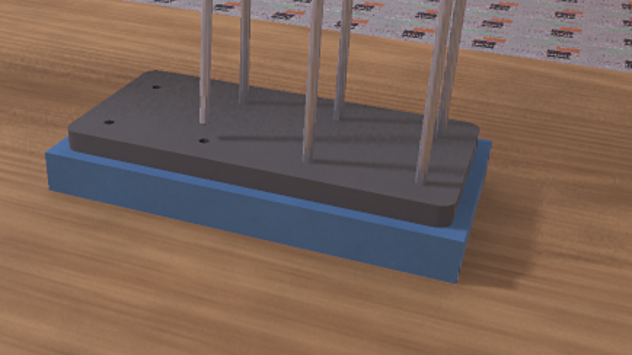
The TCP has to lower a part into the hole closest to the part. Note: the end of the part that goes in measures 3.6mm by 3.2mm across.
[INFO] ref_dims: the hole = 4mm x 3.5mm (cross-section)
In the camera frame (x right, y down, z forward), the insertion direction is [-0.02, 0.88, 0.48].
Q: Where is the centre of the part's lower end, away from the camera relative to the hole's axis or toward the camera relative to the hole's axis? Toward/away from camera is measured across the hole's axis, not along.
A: away

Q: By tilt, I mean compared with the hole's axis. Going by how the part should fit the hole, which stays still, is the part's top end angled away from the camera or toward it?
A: The top end is angled 7 degrees away from the camera.

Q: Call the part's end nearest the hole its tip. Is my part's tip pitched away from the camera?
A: No.

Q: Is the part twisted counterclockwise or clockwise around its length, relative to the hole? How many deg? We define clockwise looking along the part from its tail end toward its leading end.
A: Can't tell exactly from this view: somewhere between 22 degrees clockwise and 42 degrees counterclockwise. A closer look or another angle would help.

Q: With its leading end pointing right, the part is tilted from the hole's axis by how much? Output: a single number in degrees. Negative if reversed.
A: -2

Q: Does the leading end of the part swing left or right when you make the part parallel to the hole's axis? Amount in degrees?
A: right, 2 degrees
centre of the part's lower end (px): (204, 122)
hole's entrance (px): (204, 140)
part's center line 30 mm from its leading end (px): (206, 37)
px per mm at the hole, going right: 2.9
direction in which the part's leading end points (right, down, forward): [-0.04, 0.93, 0.38]
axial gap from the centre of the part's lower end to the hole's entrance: 5.6 mm
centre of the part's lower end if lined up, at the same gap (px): (204, 126)
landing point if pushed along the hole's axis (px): (204, 137)
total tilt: 7 degrees
